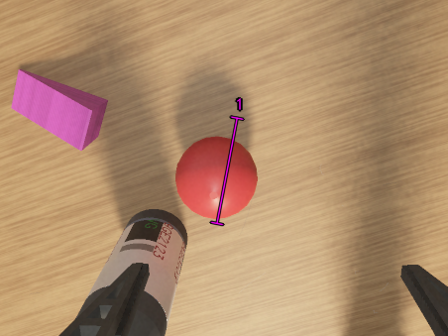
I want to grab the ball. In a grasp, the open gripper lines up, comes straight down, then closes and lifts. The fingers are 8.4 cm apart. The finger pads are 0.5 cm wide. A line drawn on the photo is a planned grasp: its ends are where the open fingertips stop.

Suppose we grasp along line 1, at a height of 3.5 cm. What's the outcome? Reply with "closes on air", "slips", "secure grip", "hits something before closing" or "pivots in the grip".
secure grip
